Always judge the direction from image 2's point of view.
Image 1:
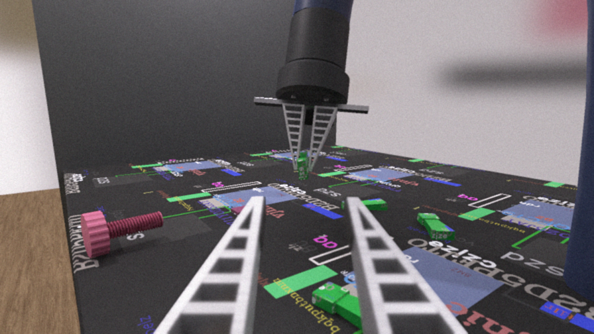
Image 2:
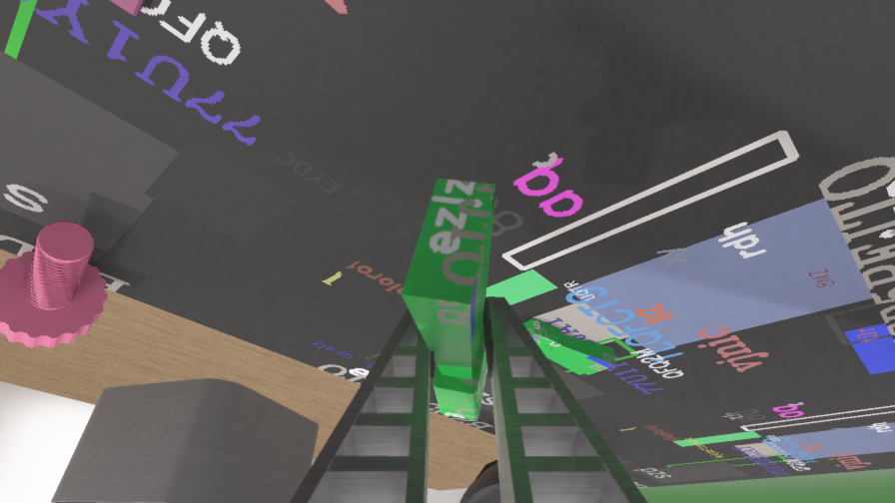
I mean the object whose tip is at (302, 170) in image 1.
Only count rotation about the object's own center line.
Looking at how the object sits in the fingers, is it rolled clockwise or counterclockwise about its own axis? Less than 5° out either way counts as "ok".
clockwise
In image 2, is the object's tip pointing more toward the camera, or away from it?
away
